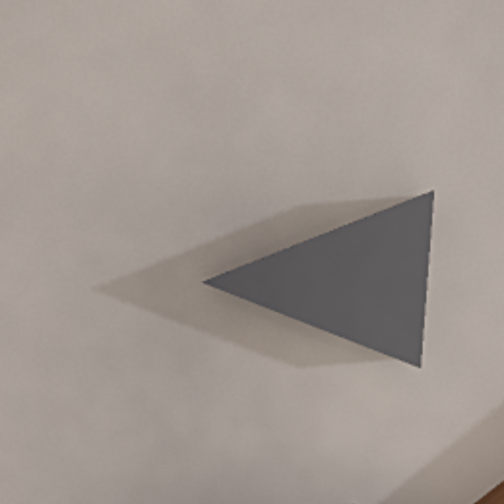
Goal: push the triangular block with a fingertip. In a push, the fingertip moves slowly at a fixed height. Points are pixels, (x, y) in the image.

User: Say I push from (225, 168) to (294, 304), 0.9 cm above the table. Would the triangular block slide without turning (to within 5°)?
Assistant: No.
